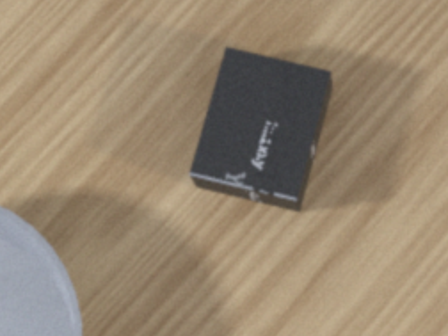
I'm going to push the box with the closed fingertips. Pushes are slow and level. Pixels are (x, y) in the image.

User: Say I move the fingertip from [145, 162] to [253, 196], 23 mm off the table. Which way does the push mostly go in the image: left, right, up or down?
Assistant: right

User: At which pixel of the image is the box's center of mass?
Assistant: [263, 130]

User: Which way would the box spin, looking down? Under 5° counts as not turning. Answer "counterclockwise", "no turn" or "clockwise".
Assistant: counterclockwise
